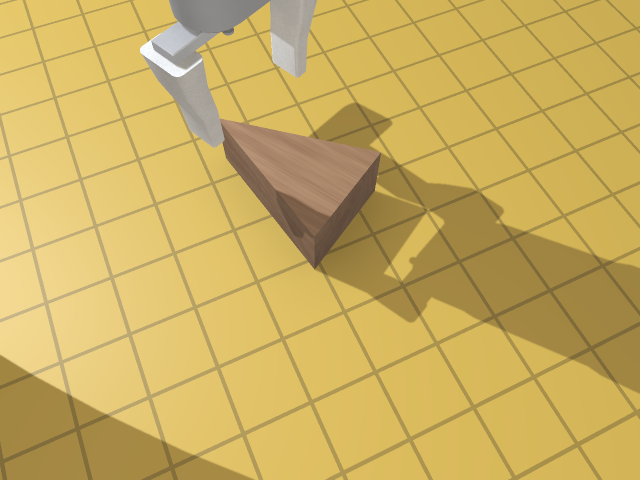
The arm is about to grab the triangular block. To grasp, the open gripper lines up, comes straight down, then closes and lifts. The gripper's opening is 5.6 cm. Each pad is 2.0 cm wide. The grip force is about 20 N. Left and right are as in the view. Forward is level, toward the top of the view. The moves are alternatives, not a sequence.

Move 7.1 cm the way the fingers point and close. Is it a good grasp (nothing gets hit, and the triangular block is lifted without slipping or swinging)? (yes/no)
yes

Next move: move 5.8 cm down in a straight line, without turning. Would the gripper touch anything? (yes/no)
no

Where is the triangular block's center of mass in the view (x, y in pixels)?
(303, 186)
